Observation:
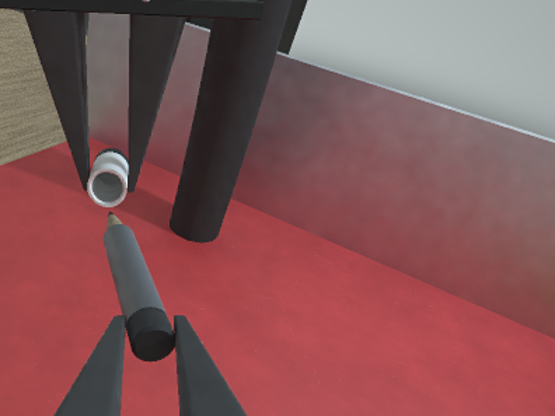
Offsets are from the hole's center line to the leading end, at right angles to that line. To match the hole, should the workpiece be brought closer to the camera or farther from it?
Closer
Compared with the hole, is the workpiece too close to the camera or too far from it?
Too far
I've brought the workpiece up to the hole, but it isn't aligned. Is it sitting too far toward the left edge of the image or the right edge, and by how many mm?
The right edge, 4 mm
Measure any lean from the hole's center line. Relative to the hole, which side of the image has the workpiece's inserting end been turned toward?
Left
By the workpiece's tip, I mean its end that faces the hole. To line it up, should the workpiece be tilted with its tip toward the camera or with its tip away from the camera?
Tilt it 4° with its tip toward the camera.
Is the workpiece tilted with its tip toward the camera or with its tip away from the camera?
It's tilted 4° with its tip away from the camera.
